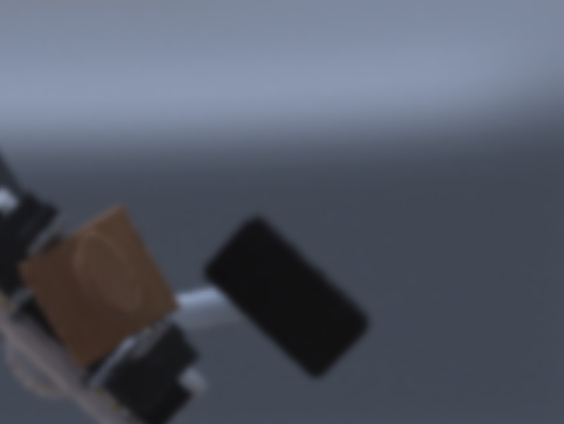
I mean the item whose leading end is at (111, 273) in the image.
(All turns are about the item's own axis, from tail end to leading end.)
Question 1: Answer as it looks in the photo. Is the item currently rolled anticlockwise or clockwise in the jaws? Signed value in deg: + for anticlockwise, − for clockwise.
-16
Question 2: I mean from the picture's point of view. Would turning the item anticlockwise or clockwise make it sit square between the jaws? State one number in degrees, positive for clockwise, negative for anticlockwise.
-16
